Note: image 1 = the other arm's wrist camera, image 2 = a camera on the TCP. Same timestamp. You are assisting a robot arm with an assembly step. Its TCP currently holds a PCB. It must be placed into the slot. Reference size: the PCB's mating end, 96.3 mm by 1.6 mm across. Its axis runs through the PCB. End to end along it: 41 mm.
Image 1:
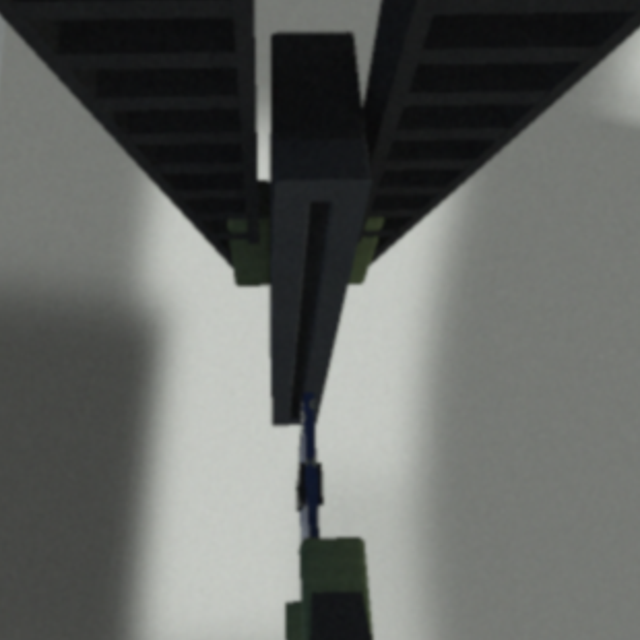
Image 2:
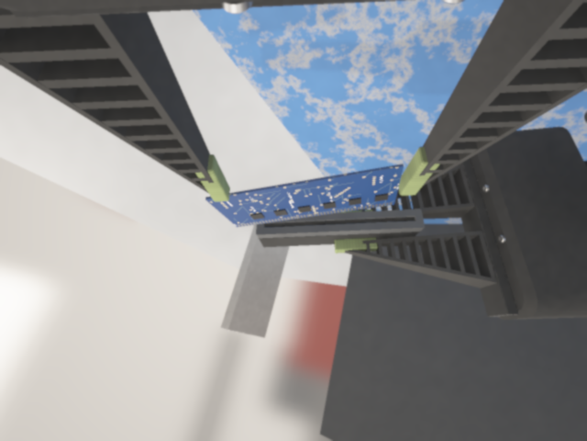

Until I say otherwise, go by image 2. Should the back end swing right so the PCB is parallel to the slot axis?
yes
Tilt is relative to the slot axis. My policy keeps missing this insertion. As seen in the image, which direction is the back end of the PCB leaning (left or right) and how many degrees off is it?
Left, 9 degrees
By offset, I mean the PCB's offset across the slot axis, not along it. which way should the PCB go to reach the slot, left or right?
right
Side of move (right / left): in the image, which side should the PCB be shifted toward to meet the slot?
Right
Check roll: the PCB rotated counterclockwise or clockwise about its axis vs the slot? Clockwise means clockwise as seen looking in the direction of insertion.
counterclockwise
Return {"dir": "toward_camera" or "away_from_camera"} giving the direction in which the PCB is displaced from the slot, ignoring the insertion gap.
{"dir": "toward_camera"}
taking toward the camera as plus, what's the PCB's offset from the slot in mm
+3.1 mm
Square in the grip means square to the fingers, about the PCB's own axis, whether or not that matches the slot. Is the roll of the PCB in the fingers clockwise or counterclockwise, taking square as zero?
counterclockwise
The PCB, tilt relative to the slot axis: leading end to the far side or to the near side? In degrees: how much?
1 deg to the far side
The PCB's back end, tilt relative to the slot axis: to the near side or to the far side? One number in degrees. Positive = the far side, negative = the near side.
-1
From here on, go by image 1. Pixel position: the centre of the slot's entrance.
(303, 348)
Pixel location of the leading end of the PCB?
(303, 434)
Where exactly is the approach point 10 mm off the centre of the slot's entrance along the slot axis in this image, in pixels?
(305, 393)
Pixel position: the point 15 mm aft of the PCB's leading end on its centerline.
(305, 503)
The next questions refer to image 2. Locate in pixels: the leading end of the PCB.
(311, 215)
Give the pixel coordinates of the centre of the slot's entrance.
(338, 221)
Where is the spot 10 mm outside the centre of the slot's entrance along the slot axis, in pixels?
(339, 215)
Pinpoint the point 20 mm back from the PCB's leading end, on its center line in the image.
(305, 201)
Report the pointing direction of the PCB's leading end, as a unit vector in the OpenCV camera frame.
[0.22, 0.37, 0.90]
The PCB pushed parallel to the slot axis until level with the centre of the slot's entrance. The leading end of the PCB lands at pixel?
(311, 223)
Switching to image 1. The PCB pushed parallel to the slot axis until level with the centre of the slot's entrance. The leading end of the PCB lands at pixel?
(300, 378)
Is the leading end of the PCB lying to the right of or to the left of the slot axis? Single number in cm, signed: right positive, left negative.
-0.09
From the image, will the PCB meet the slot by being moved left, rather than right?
No
